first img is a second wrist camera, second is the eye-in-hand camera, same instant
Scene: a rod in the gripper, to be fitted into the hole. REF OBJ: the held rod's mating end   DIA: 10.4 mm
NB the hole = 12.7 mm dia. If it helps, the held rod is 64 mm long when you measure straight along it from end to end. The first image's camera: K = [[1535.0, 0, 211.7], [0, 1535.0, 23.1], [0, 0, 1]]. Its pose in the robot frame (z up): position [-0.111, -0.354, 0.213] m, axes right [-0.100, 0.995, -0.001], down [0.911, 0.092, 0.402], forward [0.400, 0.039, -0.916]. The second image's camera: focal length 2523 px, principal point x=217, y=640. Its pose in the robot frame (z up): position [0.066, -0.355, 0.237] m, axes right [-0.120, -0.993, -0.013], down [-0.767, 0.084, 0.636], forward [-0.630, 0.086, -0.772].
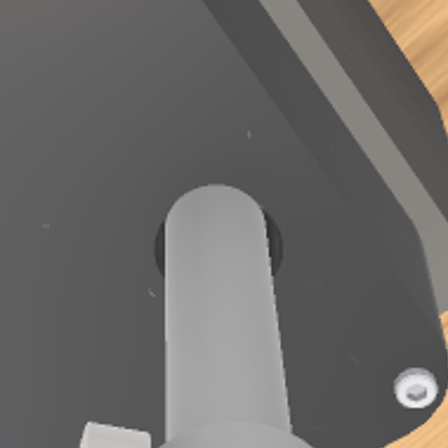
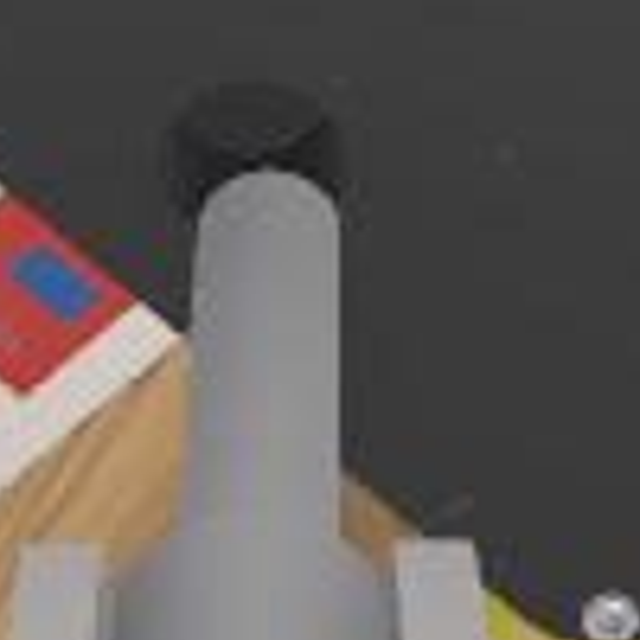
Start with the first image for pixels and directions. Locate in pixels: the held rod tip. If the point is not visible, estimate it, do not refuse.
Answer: x=214, y=224

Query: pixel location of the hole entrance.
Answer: x=218, y=250

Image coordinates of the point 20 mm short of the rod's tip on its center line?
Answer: x=222, y=333

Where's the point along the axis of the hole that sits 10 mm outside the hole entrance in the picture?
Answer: x=219, y=303

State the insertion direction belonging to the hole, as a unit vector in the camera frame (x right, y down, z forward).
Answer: [0.00, -0.40, 0.92]

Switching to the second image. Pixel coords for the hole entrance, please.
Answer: x=252, y=166

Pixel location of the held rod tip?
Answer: x=269, y=225

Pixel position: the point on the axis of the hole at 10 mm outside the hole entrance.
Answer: x=252, y=237

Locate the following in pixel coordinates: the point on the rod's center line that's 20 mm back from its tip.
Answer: x=262, y=384

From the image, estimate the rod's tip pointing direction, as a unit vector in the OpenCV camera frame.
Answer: [0.04, -0.66, 0.75]

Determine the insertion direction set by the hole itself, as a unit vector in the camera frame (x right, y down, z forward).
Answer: [0.01, -0.64, 0.77]

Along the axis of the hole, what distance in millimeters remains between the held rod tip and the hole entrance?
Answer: 1.6 mm

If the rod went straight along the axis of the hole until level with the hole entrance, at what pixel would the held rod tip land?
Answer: x=269, y=214

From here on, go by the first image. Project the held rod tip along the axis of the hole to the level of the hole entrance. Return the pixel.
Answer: x=214, y=216

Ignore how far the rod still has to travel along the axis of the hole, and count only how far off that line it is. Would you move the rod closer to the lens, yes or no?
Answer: No

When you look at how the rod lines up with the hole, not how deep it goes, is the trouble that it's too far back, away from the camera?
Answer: No

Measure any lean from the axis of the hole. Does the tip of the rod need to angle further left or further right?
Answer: Further right

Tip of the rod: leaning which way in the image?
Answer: Left

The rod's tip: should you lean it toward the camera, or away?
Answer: toward
